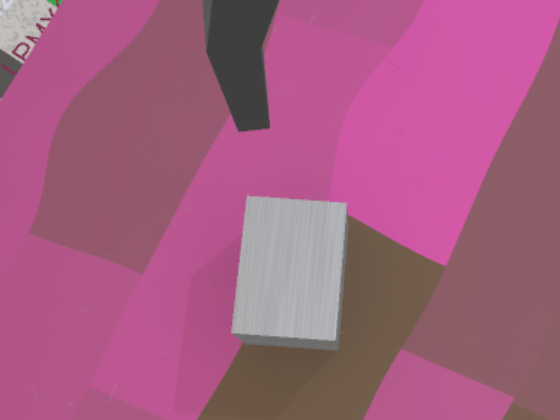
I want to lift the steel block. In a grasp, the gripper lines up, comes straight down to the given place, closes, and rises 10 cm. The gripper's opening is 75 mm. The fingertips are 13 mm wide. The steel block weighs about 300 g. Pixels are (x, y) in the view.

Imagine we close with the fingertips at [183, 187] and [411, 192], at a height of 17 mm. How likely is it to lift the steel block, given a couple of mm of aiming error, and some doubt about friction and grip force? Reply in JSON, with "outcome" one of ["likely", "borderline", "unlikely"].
{"outcome": "unlikely"}
